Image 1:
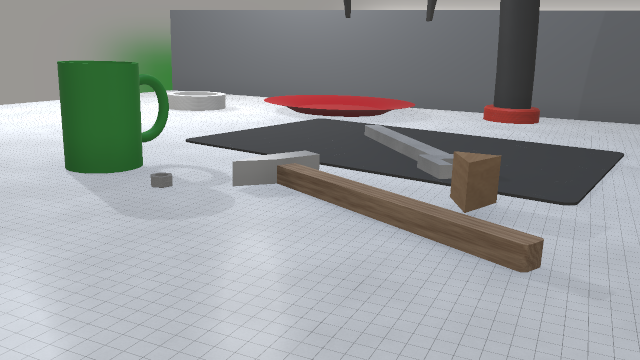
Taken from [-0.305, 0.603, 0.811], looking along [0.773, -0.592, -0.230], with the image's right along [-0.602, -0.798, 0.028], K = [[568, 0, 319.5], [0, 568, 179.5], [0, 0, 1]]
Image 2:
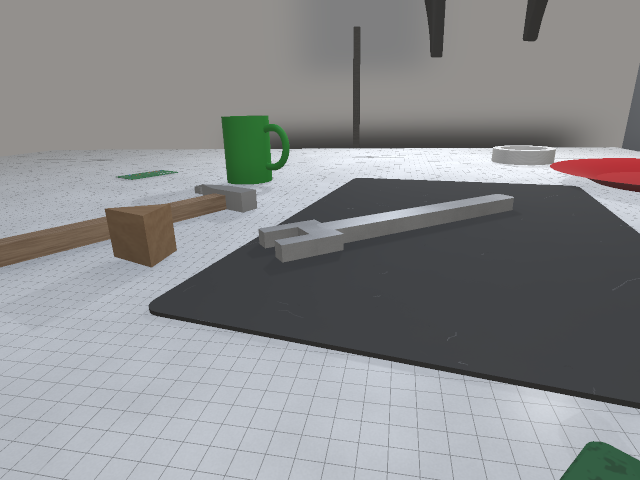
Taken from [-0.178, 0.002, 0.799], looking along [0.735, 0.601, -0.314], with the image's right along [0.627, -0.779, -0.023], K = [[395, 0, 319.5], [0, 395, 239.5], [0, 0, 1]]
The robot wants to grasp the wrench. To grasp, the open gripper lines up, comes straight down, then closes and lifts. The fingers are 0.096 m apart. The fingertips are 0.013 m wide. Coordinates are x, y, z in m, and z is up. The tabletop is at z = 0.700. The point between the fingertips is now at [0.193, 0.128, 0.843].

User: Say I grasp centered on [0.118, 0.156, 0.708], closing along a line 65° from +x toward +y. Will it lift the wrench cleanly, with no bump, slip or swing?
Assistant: Yes
